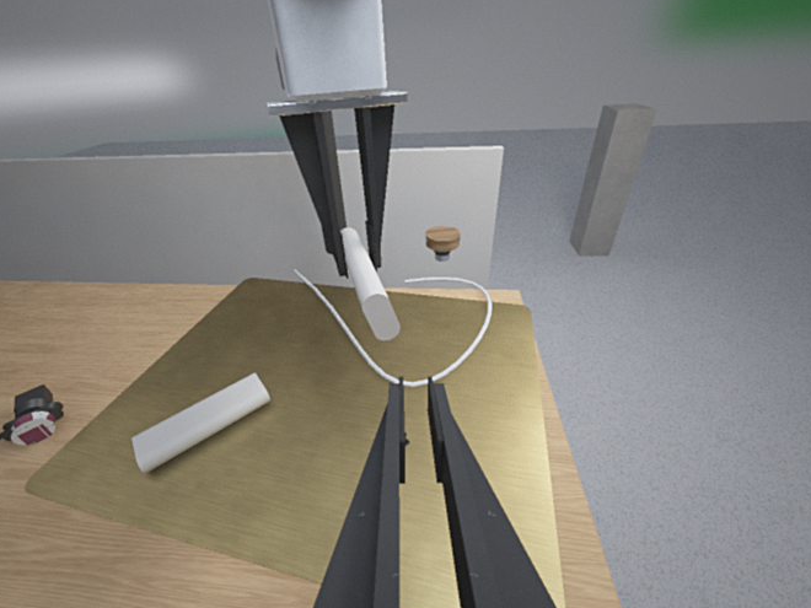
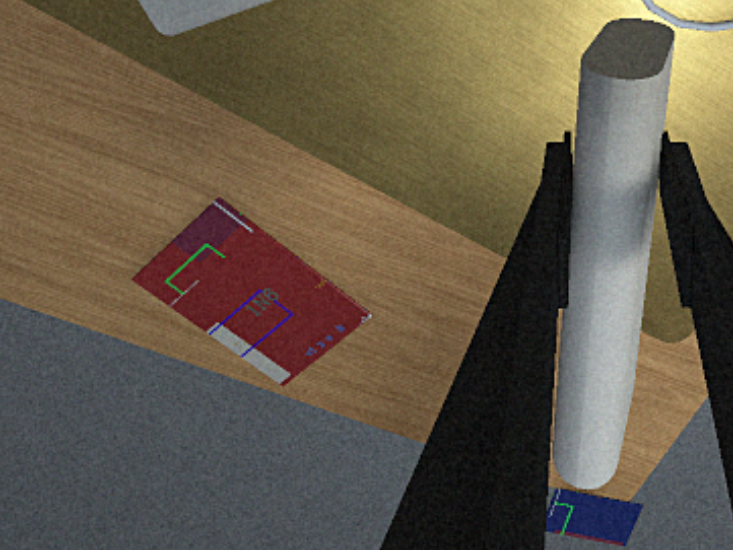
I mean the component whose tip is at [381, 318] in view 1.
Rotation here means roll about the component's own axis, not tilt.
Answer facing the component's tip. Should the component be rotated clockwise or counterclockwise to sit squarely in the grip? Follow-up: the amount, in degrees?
Clockwise, 15 deg
